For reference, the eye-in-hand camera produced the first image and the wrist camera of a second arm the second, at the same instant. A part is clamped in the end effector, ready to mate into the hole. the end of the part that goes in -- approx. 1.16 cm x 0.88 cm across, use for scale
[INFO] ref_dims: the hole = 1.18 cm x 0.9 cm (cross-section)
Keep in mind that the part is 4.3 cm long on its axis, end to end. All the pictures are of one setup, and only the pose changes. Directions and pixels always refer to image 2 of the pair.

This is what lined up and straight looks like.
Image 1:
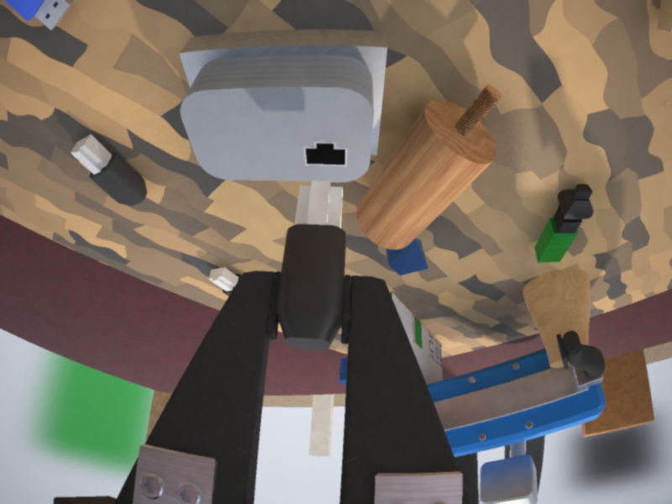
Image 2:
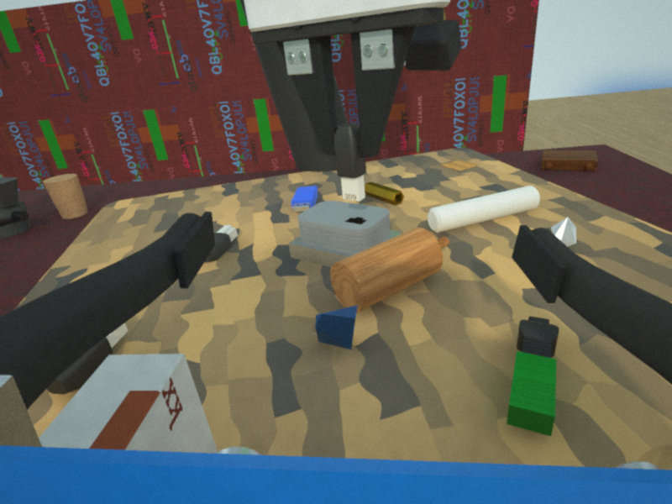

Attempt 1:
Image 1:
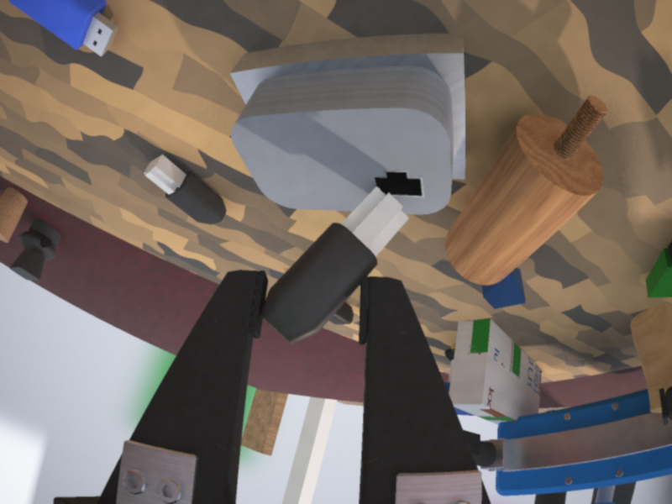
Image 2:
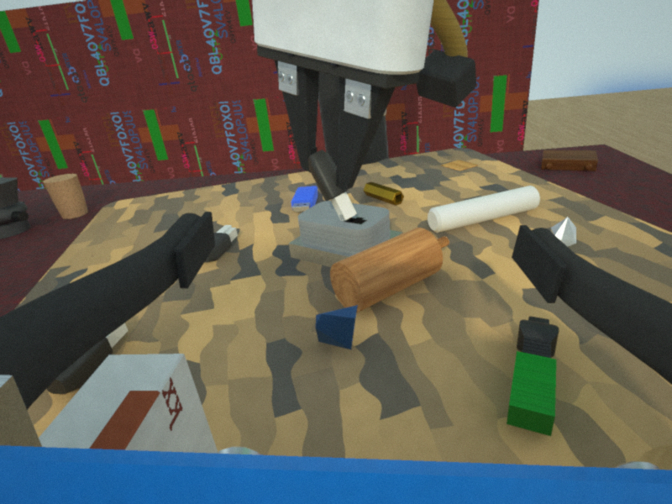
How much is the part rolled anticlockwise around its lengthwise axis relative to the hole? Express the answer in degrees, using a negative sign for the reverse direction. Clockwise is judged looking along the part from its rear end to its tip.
-34.9
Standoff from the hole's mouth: 3.1 mm

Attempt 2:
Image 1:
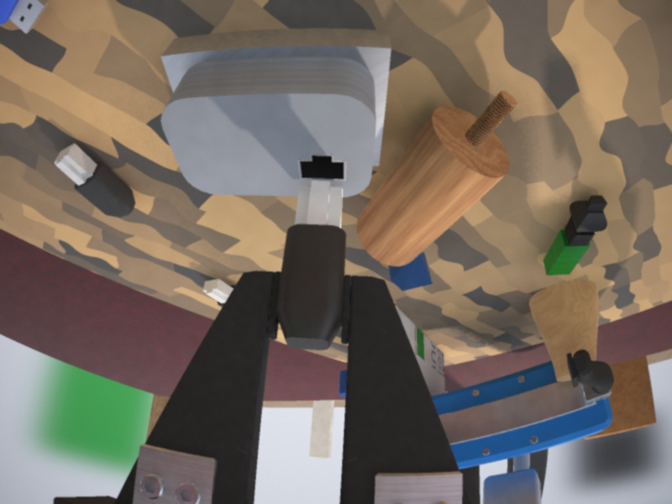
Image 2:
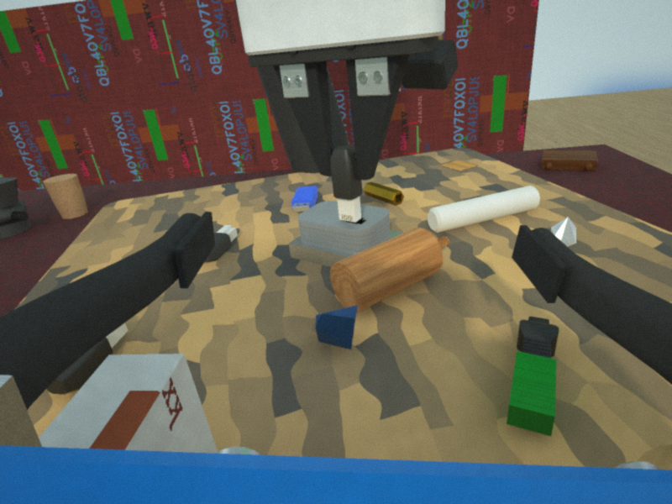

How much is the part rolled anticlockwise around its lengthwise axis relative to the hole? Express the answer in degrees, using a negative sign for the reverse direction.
-0.1
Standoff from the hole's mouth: 3.5 mm

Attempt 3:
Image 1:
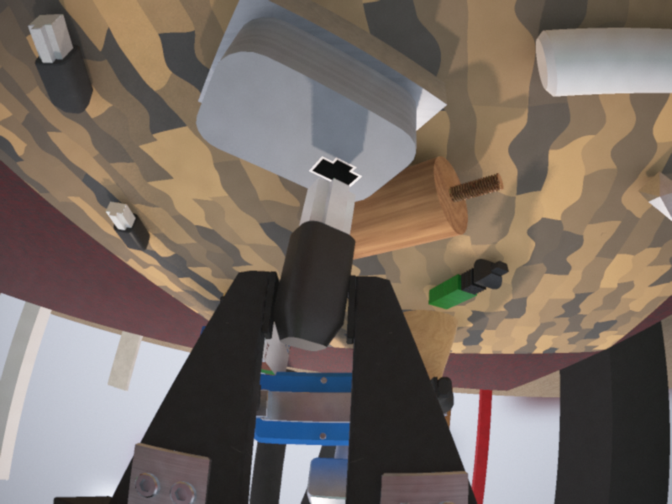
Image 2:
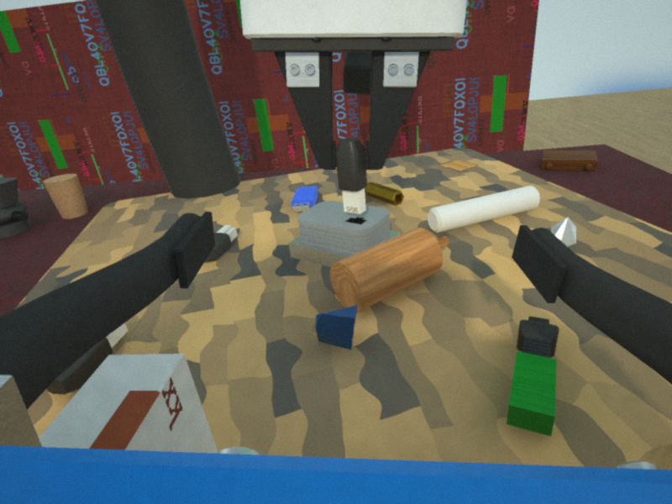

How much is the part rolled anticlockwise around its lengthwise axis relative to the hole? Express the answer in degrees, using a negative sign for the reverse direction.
0.0
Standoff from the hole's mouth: 6.5 mm

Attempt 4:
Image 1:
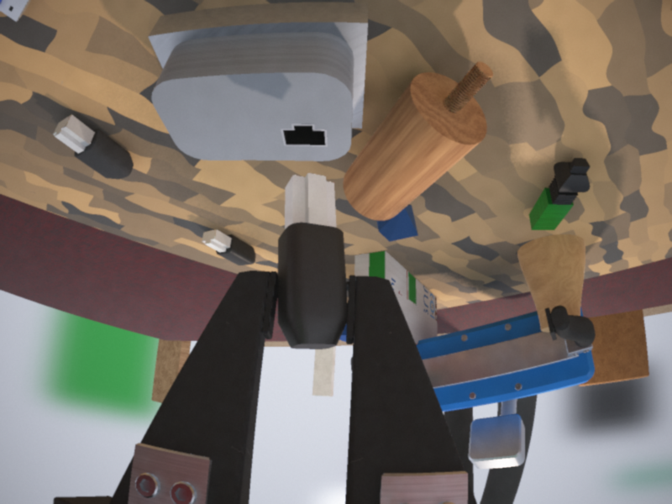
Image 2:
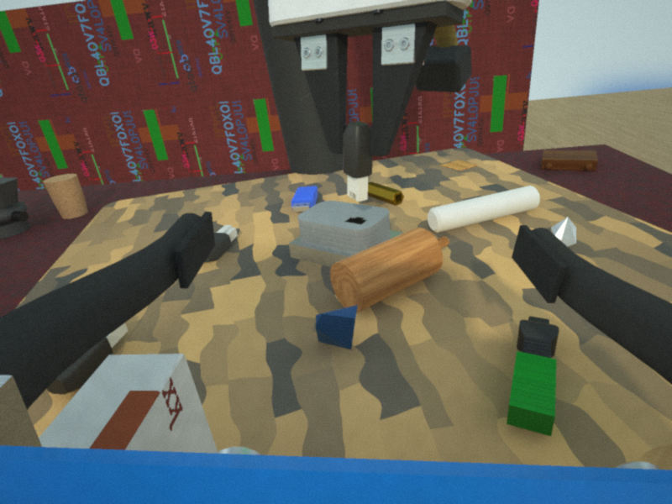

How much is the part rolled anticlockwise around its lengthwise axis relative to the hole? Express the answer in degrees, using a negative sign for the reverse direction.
-25.1
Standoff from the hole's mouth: 15.7 mm

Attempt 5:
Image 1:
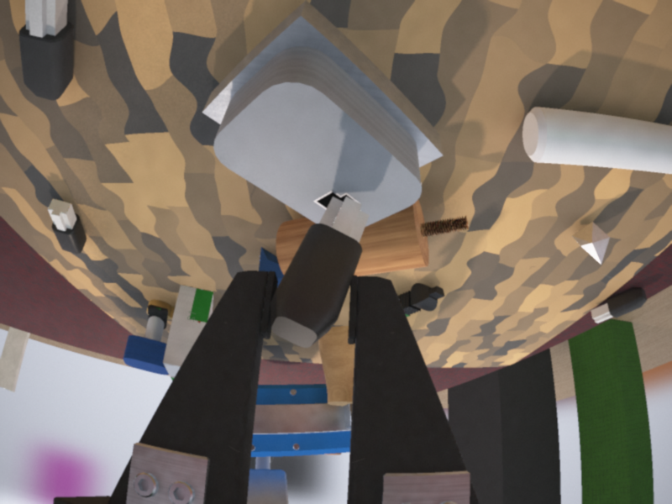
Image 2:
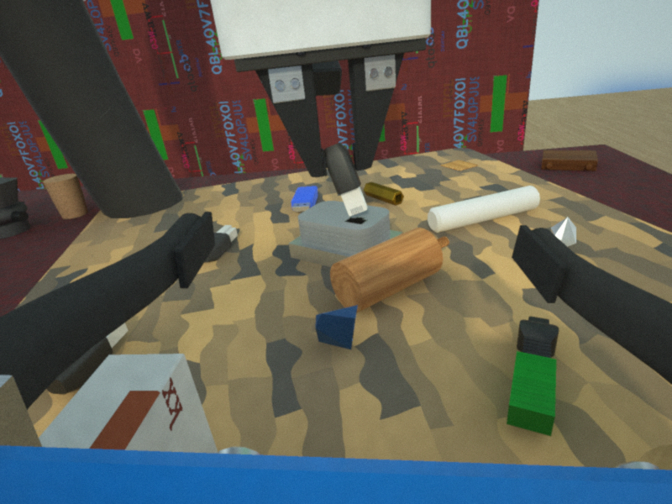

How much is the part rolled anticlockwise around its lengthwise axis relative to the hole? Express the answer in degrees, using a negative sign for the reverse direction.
27.9
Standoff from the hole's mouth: 4.3 mm
